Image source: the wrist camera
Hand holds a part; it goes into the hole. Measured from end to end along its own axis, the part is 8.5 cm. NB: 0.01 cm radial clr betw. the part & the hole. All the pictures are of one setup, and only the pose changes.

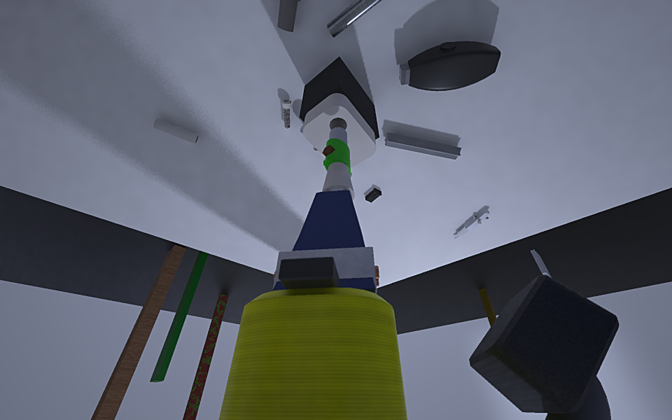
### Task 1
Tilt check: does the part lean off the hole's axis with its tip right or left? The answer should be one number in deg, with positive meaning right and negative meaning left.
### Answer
0
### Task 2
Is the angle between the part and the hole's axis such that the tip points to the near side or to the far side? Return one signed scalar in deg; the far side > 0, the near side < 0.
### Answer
0
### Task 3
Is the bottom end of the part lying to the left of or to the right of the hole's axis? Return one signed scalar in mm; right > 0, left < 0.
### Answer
0.0
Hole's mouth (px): [338, 125]
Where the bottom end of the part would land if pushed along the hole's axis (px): [338, 125]

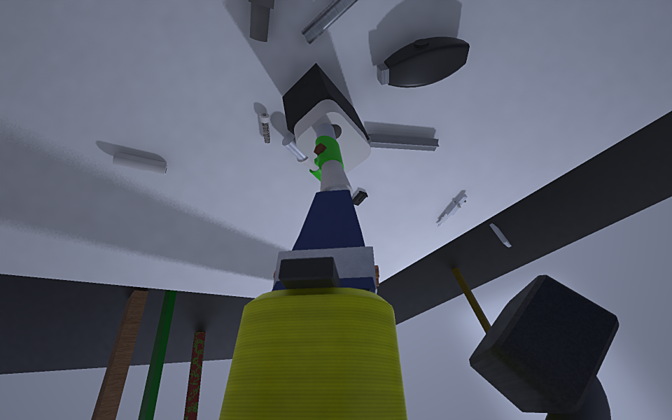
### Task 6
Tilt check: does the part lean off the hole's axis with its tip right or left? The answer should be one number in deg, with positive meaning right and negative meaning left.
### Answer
5
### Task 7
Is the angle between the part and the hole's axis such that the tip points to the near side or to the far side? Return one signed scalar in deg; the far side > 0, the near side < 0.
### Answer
-3
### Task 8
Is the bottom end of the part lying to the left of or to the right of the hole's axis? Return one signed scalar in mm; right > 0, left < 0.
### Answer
-5.1
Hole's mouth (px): [332, 132]
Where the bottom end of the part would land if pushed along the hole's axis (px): [324, 130]

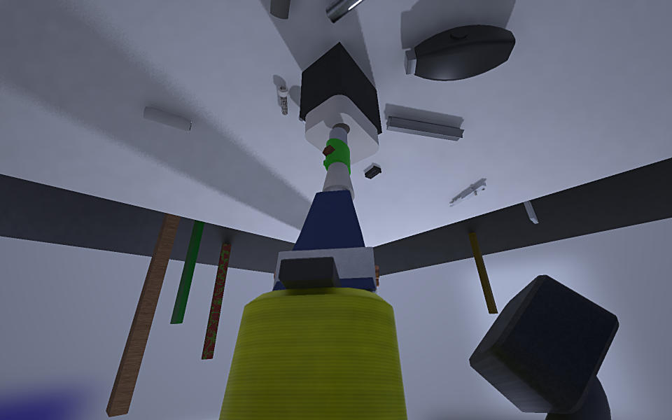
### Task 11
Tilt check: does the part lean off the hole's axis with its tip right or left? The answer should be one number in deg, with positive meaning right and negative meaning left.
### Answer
1
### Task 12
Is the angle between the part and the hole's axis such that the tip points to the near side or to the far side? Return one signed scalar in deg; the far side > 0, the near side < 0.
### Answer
12
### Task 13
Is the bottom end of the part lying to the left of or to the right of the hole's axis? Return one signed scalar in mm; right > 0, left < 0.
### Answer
-2.2
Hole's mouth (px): [341, 129]
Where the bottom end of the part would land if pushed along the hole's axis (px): [338, 129]

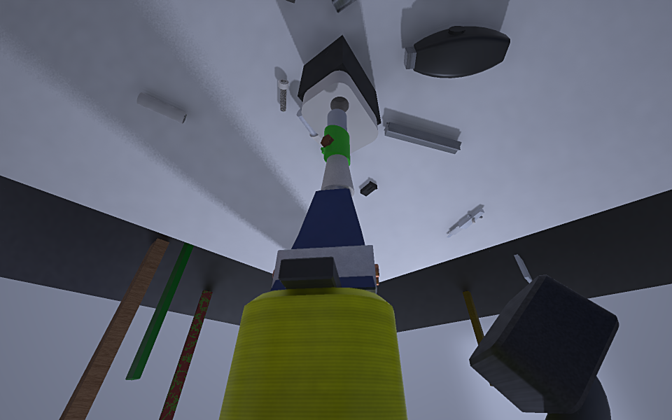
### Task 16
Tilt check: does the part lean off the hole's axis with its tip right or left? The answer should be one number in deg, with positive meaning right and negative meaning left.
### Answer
-1
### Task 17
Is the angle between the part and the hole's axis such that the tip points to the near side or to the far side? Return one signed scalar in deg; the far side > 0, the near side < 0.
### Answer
-13
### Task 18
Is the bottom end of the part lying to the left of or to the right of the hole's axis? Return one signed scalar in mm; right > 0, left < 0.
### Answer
-1.7
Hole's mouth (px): [339, 105]
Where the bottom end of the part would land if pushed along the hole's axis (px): [337, 105]

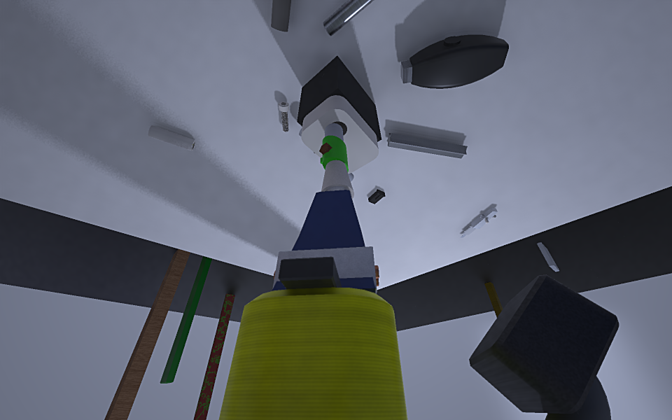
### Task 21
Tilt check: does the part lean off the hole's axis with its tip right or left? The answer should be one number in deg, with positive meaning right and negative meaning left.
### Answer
-2
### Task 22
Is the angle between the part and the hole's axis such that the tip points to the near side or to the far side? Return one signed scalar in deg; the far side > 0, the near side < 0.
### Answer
-2
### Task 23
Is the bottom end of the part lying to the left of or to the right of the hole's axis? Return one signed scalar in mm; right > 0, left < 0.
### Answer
-3.1
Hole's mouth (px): [338, 129]
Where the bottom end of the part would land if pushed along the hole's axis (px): [333, 130]

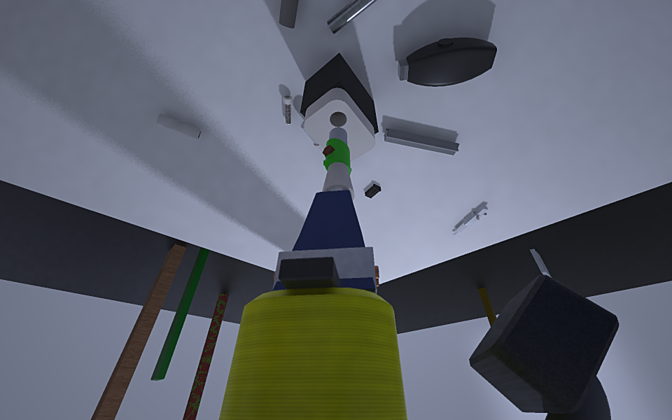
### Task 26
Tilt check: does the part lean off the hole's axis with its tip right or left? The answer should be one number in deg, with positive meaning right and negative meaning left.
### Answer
0
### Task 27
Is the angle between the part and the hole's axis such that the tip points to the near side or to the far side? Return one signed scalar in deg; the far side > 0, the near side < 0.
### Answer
0
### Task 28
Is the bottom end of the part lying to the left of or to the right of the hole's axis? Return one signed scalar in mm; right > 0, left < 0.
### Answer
0.0
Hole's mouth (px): [338, 119]
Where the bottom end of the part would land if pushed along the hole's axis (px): [338, 119]

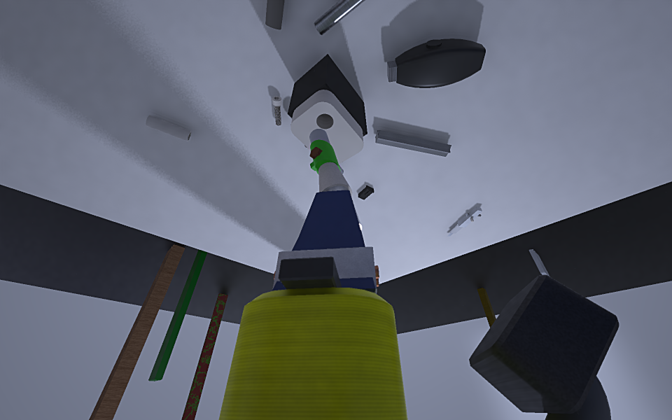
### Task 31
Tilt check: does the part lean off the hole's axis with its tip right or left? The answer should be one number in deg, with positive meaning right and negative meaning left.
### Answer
-13
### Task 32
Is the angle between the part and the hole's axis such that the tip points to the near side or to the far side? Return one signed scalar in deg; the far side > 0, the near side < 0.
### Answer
2
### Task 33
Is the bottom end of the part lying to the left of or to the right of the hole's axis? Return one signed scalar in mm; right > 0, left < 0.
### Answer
-4.3
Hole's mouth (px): [325, 121]
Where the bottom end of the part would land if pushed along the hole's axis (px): [319, 122]

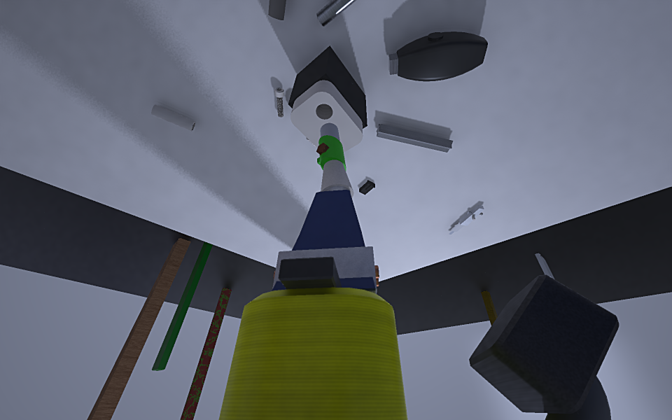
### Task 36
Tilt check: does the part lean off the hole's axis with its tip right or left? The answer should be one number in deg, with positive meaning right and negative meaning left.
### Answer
-8
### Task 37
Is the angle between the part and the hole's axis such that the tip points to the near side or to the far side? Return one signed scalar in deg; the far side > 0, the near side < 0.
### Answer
-2
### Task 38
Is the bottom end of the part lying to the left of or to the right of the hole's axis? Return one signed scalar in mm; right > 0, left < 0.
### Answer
5.0
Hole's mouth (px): [324, 111]
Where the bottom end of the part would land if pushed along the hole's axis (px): [330, 111]
